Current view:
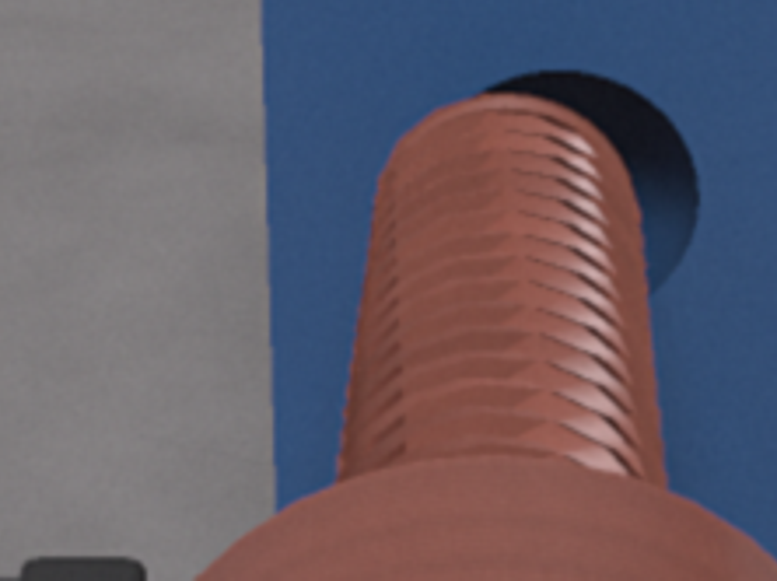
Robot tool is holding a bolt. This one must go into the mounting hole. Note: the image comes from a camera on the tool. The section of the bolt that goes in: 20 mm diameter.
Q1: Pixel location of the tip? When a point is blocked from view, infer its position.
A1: [505, 211]

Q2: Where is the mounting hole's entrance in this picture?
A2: [558, 200]

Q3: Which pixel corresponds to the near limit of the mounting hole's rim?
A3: [558, 69]

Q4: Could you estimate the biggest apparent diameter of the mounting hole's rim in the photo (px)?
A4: 281 px

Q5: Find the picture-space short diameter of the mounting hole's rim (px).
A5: 256 px

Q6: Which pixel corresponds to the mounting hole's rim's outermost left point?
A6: [418, 200]

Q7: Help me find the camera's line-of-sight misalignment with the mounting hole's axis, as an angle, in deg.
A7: 26°

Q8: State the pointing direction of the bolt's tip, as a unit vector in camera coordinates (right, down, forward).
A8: [0.00, -0.27, 0.96]

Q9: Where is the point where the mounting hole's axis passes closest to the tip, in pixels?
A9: [558, 201]

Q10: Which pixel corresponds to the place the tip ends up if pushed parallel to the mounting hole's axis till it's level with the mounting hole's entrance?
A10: [505, 211]

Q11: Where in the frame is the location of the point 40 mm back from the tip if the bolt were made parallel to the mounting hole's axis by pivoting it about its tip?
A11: [500, 513]

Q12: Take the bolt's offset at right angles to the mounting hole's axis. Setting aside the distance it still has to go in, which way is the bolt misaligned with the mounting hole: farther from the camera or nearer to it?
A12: Farther

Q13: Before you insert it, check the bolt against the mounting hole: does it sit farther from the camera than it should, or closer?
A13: Farther

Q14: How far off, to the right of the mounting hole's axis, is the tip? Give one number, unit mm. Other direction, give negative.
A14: -4

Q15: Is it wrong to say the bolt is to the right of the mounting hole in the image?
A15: Yes
